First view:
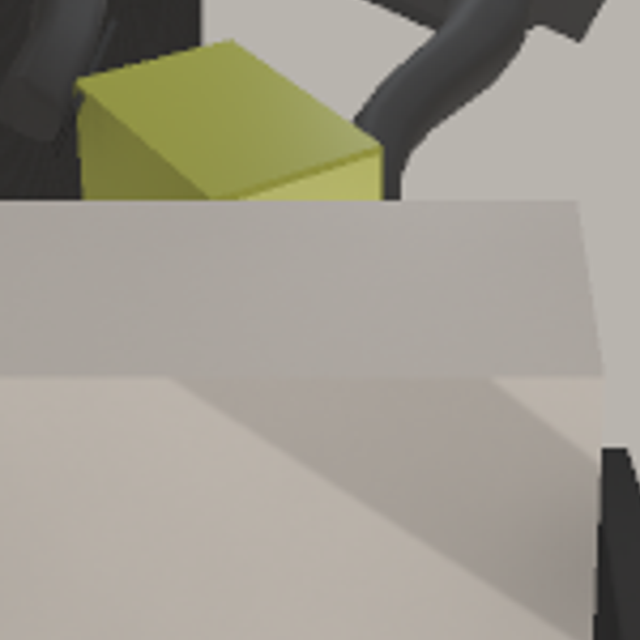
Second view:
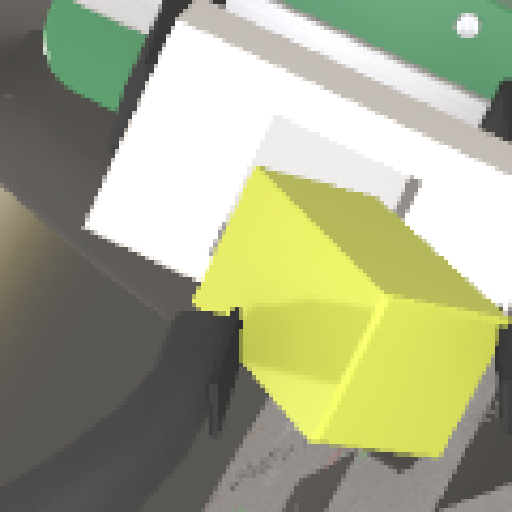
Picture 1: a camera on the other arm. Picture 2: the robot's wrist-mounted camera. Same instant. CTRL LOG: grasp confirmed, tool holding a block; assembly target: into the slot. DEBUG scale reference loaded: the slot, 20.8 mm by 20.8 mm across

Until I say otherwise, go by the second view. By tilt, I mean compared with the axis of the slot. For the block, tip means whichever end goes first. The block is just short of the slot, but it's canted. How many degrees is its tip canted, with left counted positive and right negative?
+30.3°

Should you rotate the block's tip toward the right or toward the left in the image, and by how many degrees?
Toward the right, 30.3°

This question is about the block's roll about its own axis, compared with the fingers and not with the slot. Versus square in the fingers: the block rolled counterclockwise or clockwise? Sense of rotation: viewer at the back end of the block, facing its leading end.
Clockwise

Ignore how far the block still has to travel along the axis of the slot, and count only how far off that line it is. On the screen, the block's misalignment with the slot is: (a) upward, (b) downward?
(a) upward

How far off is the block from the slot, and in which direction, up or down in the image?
0.8 mm up

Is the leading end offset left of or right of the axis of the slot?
Left

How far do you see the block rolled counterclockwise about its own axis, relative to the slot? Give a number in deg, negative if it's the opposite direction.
+0.6

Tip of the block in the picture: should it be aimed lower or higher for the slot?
lower

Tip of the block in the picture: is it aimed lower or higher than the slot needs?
higher
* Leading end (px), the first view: (304, 259)
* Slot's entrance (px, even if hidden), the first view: (257, 357)
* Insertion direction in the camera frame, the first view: [0.00, 0.37, -0.93]
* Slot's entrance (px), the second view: (314, 219)
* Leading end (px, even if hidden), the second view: (283, 245)
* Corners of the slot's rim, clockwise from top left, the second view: (274, 112), (423, 181), (353, 322), (207, 255)
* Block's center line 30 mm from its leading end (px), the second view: (412, 380)
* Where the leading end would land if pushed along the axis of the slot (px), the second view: (291, 213)
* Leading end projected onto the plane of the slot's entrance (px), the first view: (292, 362)

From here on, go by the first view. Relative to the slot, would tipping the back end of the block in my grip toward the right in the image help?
Yes
